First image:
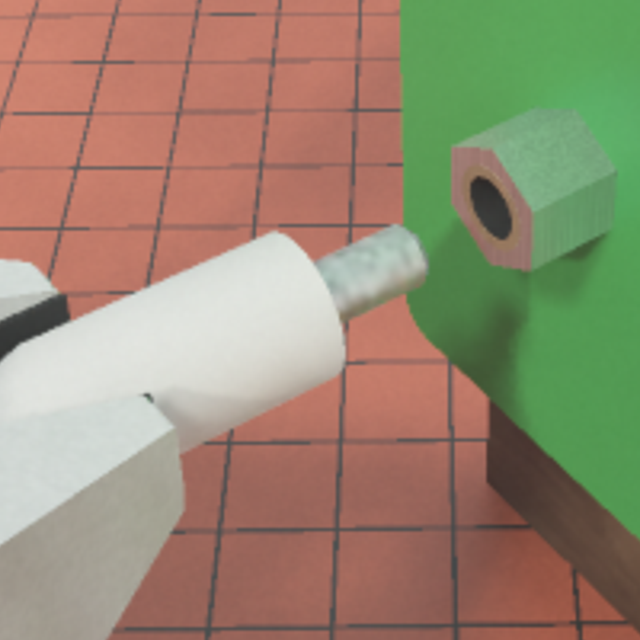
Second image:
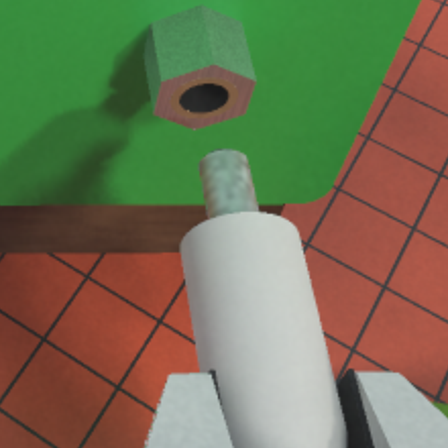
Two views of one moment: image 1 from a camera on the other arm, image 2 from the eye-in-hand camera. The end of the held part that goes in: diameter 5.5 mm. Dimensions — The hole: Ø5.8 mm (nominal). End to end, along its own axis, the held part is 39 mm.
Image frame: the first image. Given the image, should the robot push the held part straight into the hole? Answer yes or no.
Yes. It's lined up and straight, so slide it straight in.
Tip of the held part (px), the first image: (414, 251)
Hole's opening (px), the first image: (491, 208)
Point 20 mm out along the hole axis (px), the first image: (292, 306)
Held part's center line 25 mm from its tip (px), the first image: (143, 379)
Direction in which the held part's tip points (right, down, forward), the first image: [0.80, -0.35, 0.48]
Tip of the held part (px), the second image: (221, 158)
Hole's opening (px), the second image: (204, 98)
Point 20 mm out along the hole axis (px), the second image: (235, 248)
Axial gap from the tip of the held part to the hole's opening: 8.5 mm
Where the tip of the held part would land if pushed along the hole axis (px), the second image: (209, 98)
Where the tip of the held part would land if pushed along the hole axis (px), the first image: (495, 211)
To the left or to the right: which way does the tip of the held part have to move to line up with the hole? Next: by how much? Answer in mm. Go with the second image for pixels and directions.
Left, 0.6 mm
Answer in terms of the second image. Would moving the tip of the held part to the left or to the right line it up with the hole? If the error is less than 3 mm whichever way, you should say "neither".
neither
